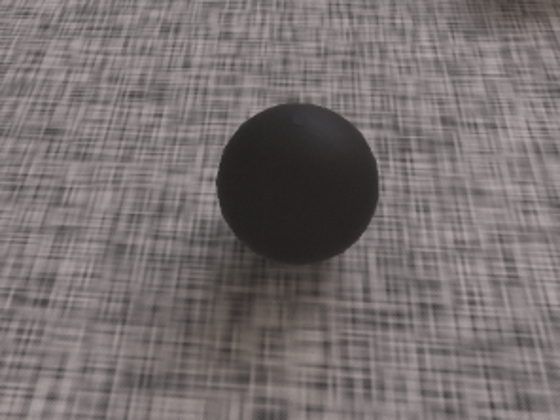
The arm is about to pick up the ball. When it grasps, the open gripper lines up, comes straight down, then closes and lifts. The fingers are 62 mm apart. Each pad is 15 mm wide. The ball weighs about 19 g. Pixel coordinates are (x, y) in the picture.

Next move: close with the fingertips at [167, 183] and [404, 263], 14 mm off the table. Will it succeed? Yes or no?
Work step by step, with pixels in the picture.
Way in: clear.
The fingers overlap it by 25 mm from their tips.
Width at the pads: 38 mm
Once gripped, the pads press on it head-on.
Weight: about 19 g
Center of mass: [296, 183], 9 mm horizontally from the middle of where it's gripped
The pads can hold that.
Answer: Yes
